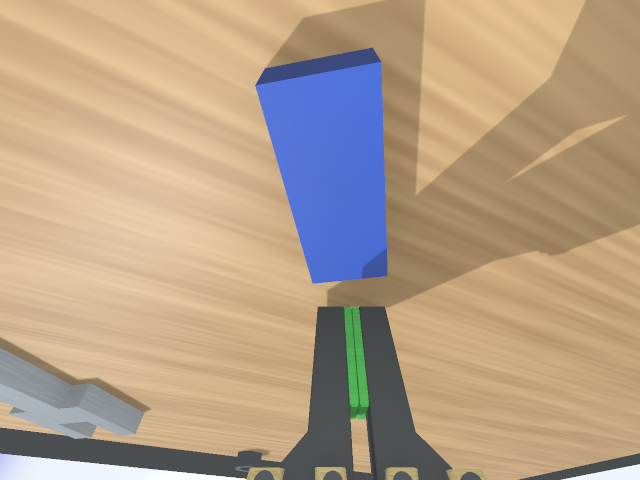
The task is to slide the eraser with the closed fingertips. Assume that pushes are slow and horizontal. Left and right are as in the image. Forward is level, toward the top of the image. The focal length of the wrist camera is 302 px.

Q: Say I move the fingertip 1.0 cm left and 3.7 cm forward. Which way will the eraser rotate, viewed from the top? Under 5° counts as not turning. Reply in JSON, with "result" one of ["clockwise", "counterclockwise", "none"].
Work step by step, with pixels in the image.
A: The push goes from (350, 315) to (322, 237).
In the image, it goes mostly up.
The center of mass is at (336, 189).
The push's line passes left of the center of mass.
Pushing up, left of the center of mass, turns it clockwise.
Answer: {"result": "clockwise"}
